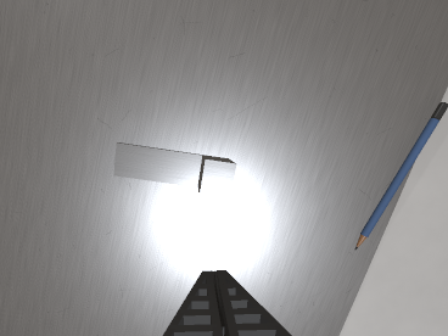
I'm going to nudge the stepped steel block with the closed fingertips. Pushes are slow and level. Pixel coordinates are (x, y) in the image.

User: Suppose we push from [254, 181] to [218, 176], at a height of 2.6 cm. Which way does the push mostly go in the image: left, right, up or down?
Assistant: left

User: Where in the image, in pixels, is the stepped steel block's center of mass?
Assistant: [192, 171]

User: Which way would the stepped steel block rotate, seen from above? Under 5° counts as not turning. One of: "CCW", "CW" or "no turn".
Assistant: no turn
